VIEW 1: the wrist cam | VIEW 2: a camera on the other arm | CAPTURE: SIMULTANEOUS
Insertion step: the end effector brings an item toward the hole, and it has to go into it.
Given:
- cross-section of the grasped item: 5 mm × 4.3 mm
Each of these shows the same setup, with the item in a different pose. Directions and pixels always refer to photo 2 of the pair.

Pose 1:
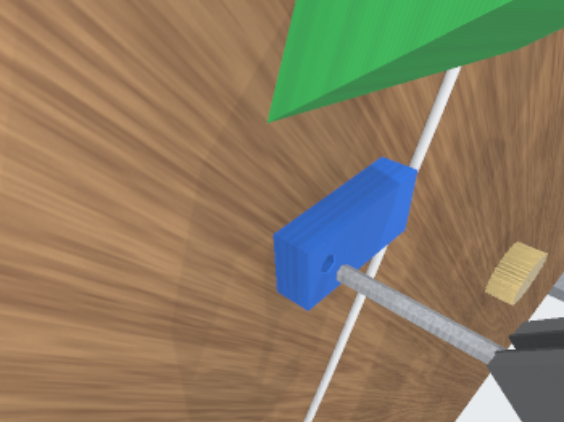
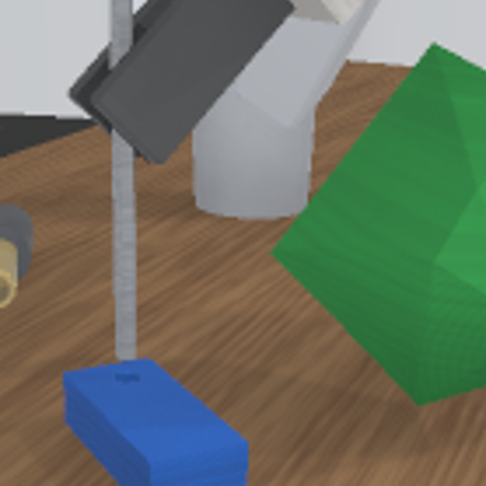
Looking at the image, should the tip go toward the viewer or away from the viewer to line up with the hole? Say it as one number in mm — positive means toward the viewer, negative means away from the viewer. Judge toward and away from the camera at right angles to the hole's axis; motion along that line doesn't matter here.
0
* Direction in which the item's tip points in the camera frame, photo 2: [0.01, 0.88, 0.47]

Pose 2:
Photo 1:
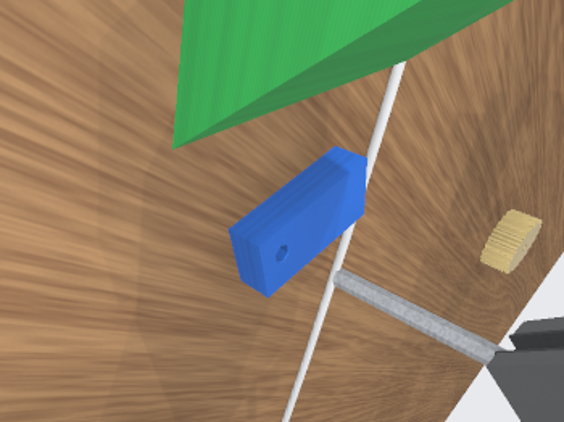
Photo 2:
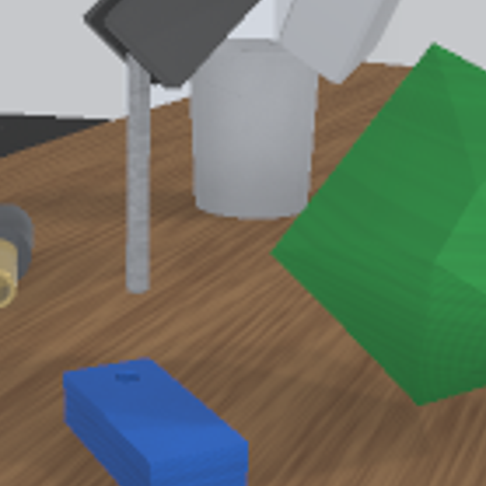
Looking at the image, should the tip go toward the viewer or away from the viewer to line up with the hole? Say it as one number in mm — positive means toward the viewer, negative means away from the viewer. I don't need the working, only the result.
+1
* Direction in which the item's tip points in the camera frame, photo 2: [0.00, 0.87, 0.49]

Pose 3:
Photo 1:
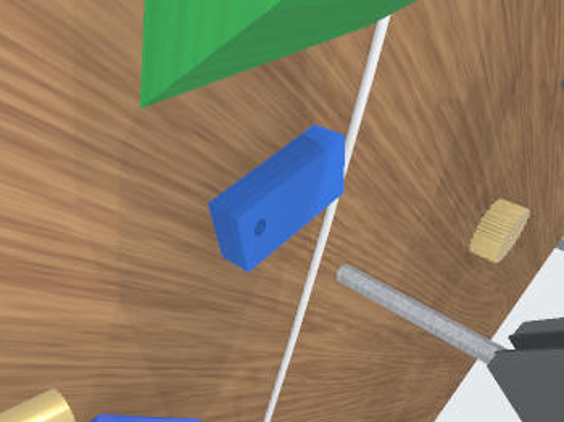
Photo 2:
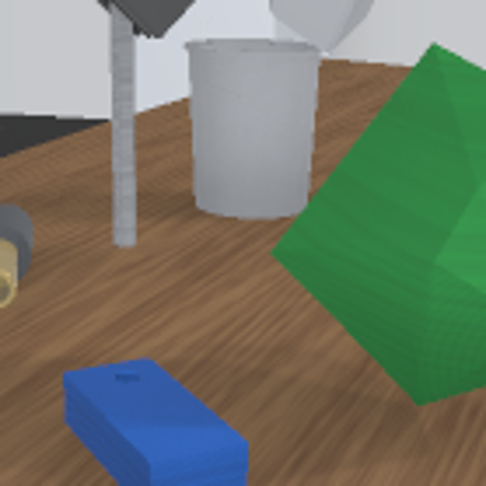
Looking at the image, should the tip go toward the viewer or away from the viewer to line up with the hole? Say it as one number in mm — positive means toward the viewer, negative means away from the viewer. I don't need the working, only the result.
0
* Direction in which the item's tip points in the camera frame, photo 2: [0.01, 0.88, 0.47]

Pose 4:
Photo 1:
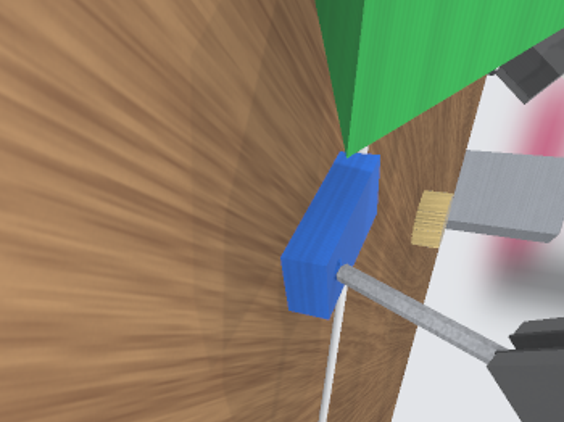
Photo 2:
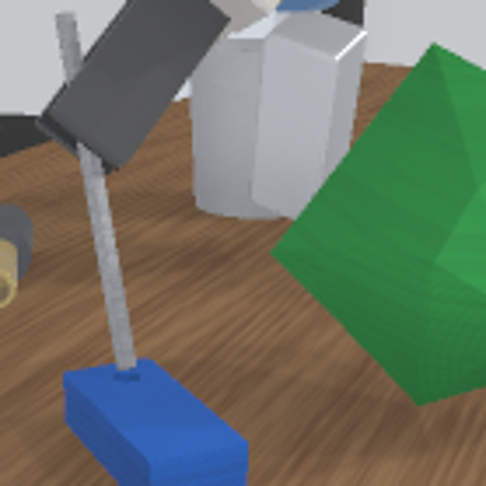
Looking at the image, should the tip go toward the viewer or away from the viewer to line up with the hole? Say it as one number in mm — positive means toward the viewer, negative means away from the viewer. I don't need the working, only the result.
+1
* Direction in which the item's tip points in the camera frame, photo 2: [0.17, 0.97, 0.16]
